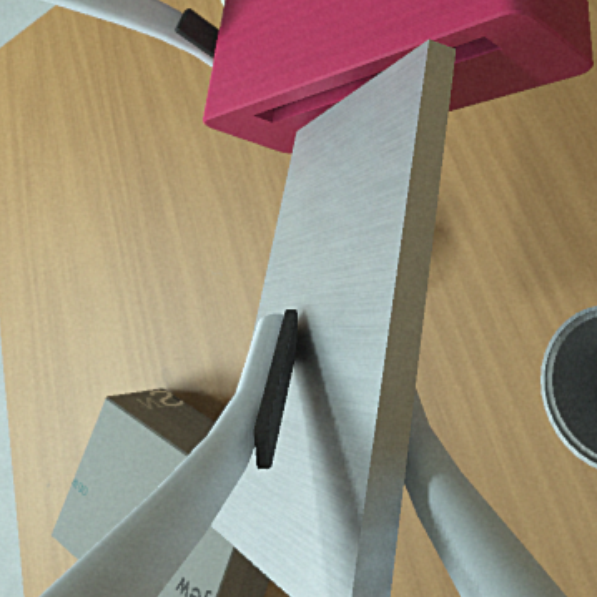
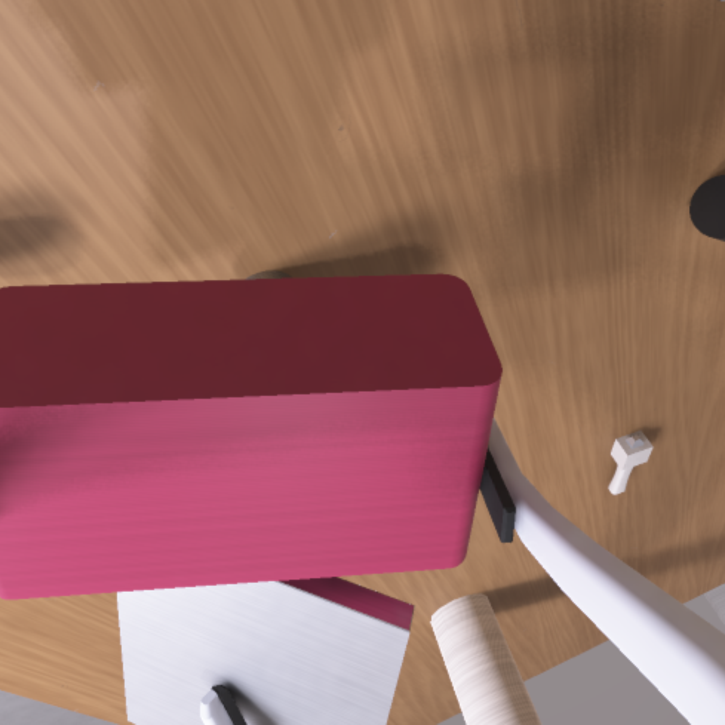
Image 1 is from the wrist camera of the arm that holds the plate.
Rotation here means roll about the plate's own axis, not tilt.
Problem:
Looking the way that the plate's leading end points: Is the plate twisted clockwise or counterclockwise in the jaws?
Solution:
clockwise

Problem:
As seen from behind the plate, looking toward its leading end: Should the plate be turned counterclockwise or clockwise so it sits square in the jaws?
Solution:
counterclockwise

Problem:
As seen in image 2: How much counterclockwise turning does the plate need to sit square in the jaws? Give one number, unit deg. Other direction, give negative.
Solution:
-28
